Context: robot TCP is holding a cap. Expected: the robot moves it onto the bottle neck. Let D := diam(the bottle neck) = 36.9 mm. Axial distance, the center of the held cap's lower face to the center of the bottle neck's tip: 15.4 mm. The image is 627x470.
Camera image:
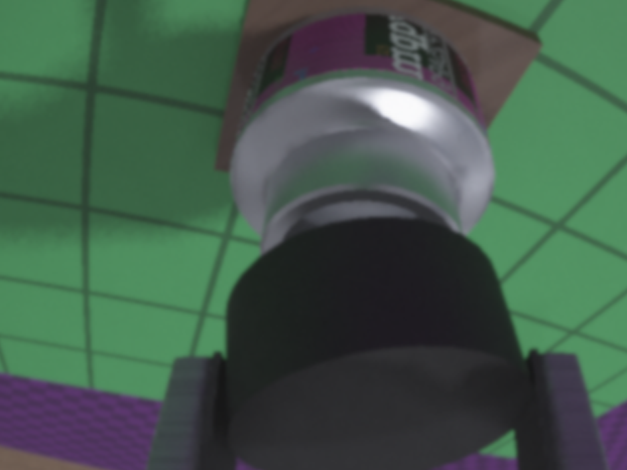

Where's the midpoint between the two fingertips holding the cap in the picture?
[375, 372]

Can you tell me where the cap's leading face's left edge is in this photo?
[228, 329]

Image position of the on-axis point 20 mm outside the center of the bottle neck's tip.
[361, 357]

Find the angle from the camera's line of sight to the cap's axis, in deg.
55

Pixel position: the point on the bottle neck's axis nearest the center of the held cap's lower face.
[361, 333]

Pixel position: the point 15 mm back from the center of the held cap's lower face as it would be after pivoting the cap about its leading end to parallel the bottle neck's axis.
[363, 399]

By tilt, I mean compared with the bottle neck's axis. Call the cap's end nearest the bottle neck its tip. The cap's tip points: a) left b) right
a

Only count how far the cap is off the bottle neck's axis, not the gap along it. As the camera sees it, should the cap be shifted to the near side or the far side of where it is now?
the far side
